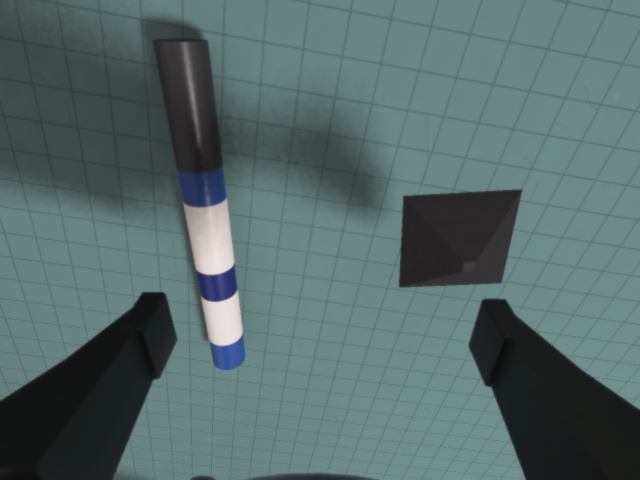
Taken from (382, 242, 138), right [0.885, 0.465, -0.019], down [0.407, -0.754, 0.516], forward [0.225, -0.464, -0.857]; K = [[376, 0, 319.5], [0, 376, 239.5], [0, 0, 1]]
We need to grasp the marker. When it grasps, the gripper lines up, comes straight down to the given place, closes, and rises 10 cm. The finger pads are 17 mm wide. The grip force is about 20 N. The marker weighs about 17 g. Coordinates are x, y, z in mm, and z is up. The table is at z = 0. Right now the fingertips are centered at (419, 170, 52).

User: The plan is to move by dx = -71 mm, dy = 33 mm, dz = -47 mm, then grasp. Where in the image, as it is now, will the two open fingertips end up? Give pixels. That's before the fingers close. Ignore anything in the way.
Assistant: (42, 73) and (320, 77)

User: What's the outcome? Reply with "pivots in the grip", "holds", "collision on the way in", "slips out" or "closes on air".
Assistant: holds
